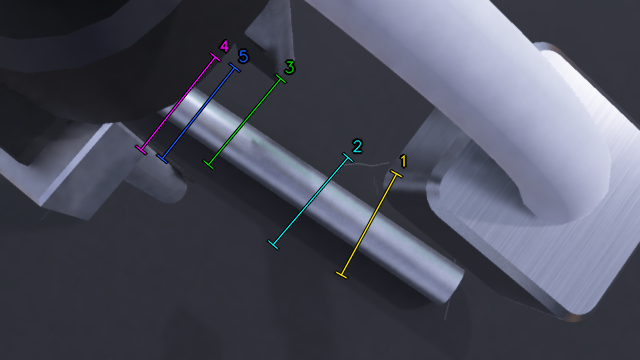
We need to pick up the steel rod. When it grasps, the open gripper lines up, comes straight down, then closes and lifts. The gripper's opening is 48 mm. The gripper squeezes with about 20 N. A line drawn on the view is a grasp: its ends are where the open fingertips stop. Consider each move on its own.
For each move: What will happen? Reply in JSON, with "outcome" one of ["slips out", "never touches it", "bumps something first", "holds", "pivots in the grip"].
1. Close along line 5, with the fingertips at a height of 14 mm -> {"outcome": "slips out"}
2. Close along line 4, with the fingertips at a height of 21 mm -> {"outcome": "never touches it"}
